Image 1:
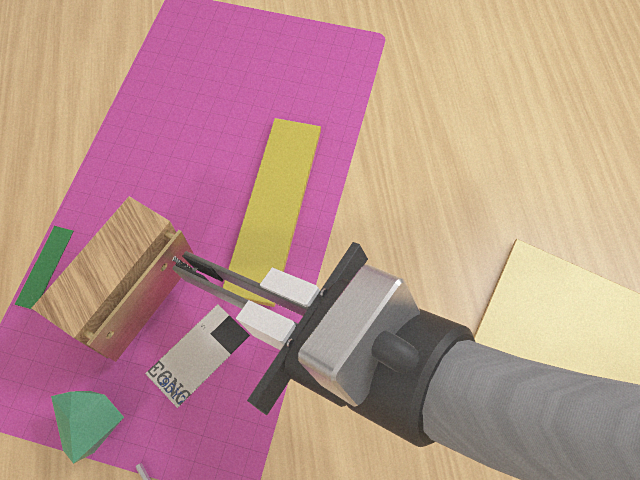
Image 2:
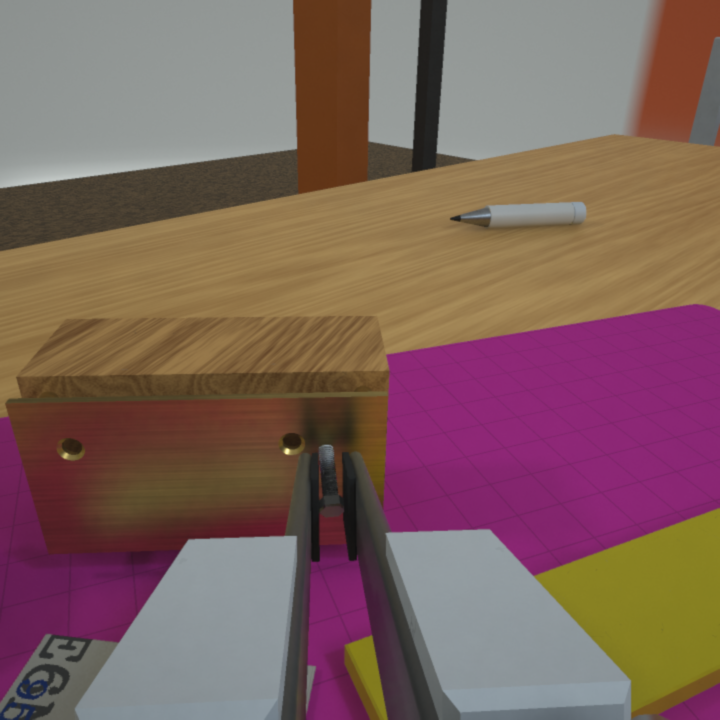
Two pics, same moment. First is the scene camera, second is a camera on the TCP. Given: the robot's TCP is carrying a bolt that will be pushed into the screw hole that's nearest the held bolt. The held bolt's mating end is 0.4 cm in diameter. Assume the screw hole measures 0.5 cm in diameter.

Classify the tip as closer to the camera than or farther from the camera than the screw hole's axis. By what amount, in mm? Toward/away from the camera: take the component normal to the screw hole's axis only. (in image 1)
2.7 mm farther
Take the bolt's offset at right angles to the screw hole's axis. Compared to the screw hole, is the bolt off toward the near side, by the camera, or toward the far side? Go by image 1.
Toward the far side, 2.7 mm.
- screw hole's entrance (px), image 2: (291, 444)
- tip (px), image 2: (325, 448)
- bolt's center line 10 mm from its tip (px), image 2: (329, 483)
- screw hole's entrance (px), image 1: (164, 267)
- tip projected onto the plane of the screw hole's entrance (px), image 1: (172, 257)
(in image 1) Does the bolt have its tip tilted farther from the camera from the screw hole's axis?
no
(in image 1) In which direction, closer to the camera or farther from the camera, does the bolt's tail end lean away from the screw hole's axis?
farther
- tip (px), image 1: (173, 258)
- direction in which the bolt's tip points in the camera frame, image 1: [-0.82, -0.55, -0.16]
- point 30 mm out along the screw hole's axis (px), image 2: (287, 525)
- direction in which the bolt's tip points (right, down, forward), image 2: [-0.12, -0.76, 0.64]
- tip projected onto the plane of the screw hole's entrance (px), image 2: (325, 446)
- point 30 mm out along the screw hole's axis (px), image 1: (199, 289)
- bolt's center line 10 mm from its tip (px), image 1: (185, 266)
